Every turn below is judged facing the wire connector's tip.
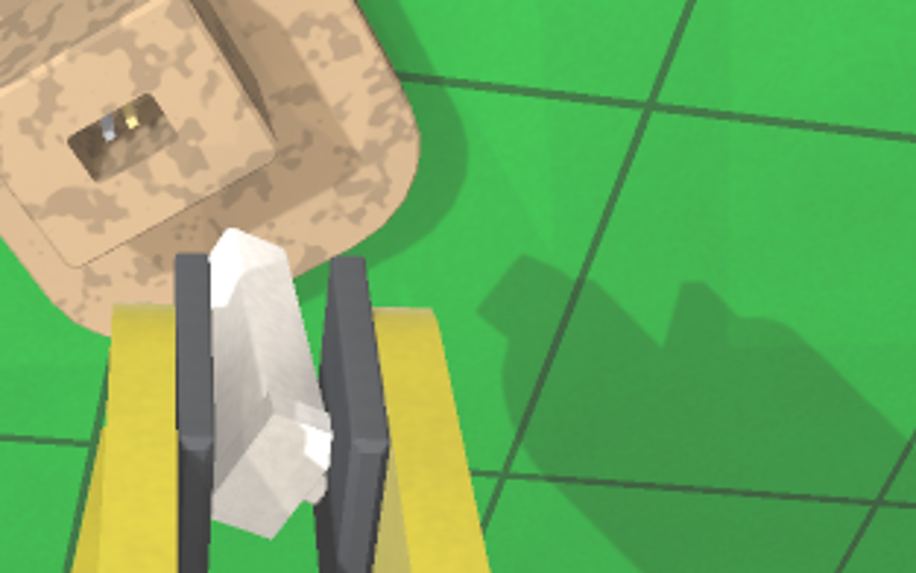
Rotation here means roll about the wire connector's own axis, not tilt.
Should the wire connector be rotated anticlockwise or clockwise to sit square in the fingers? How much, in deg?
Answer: 28° clockwise
